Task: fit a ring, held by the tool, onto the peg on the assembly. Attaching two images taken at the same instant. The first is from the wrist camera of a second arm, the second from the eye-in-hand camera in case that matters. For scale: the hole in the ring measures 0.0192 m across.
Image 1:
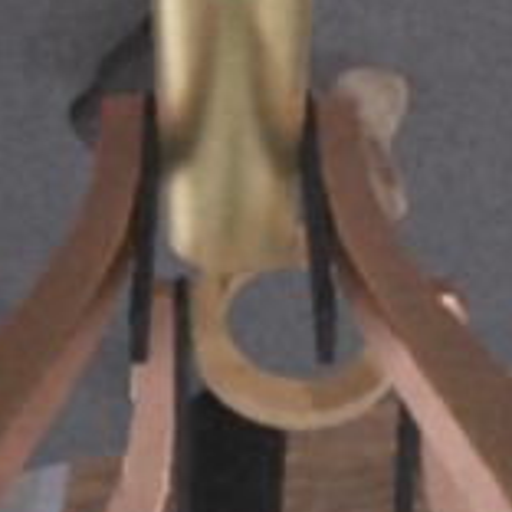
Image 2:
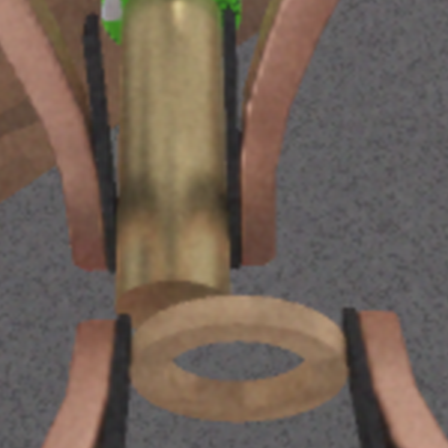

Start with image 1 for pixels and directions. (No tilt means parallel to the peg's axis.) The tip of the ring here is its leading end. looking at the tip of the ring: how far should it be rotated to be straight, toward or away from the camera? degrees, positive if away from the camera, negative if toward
-2°
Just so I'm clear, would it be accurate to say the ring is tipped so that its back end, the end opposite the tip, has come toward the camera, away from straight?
Yes
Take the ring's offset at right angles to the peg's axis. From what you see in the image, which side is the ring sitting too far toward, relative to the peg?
The right
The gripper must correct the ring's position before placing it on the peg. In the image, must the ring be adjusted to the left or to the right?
To the left
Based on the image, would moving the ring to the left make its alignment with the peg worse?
No
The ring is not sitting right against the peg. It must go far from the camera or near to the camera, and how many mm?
Far from the camera, by 7.1 mm.
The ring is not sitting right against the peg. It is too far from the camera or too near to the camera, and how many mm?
Too near to the camera, by 7.1 mm.
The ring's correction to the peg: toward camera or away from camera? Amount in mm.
Away from camera, 7.1 mm.
